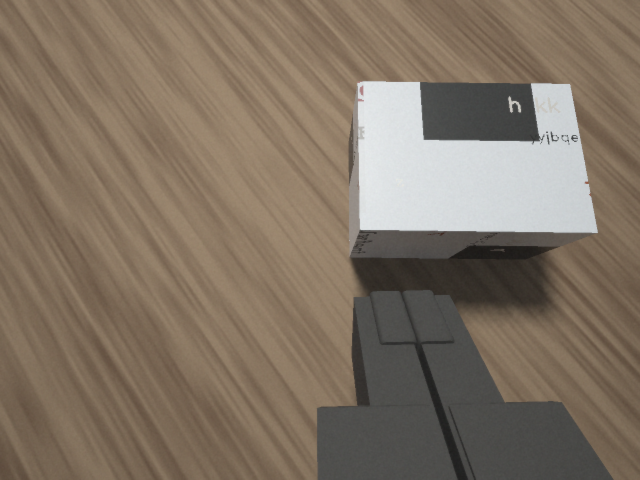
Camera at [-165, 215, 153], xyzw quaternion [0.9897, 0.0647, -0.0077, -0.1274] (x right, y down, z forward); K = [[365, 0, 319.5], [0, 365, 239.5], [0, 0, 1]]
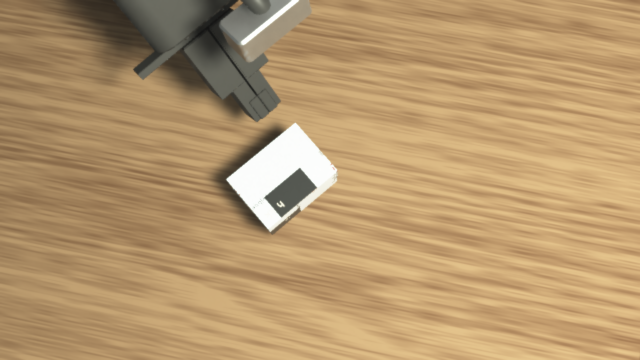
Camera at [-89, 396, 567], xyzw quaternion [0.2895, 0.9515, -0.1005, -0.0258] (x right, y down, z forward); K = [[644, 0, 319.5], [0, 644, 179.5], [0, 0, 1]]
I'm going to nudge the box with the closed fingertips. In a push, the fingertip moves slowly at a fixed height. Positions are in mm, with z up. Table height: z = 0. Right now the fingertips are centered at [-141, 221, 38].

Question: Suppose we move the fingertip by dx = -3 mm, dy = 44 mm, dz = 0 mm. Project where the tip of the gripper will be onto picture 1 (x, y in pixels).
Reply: [397, 190]

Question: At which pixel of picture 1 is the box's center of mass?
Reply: [449, 178]

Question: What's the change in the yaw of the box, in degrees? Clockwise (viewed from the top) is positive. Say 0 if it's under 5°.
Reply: 14

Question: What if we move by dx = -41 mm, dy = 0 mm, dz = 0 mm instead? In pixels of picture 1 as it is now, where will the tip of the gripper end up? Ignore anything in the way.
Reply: [267, 306]

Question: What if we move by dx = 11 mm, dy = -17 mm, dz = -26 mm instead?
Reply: [409, 379]
